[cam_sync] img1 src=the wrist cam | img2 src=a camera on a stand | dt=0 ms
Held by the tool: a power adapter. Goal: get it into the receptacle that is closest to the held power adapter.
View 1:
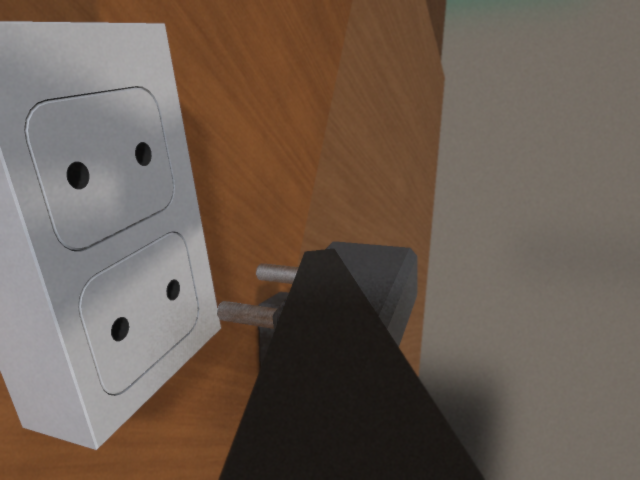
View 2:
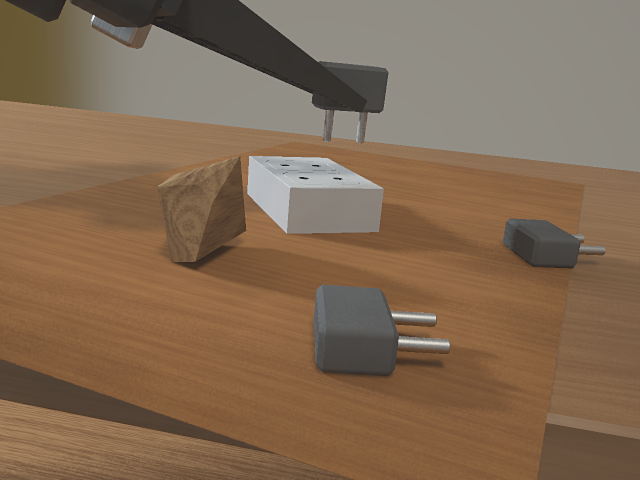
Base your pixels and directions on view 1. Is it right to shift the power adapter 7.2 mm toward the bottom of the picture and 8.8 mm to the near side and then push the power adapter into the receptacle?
Not yet. Roll the power adapter 2° clockwise, as seen from its back end. Then make that move, and slide it straight in.

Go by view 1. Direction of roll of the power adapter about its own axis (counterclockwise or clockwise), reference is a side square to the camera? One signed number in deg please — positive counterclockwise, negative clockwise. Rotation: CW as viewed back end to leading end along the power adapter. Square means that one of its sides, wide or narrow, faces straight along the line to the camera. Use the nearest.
33

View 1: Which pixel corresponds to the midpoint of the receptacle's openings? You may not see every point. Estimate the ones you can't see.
[148, 308]

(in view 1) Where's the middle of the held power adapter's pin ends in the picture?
[241, 289]

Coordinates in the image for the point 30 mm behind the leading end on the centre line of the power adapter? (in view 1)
[362, 305]

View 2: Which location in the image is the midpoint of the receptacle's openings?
[320, 178]

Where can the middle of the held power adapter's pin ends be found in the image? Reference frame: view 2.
[343, 141]

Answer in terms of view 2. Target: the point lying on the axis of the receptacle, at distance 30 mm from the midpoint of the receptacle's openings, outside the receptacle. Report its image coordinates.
[325, 120]

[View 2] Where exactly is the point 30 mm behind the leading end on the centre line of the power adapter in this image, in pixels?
[350, 83]

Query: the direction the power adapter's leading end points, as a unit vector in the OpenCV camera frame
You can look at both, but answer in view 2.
[-0.11, 0.95, 0.31]

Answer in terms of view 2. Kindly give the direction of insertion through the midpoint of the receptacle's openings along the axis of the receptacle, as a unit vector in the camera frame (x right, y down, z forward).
[-0.08, 0.95, 0.29]

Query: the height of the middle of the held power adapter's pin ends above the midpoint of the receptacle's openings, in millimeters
19.2 mm

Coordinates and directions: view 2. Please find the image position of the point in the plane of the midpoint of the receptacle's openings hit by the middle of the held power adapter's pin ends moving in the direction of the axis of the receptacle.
[340, 178]

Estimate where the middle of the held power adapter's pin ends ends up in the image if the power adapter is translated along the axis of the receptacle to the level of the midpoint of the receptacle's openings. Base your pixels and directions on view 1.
[176, 282]

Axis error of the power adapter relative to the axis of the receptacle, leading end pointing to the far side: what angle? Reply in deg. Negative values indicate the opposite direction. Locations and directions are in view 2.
1

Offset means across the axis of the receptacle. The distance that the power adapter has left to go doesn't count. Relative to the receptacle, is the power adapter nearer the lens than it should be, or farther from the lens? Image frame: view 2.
Farther

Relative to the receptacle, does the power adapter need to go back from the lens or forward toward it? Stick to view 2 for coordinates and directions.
Forward toward the lens, 5.4 mm.
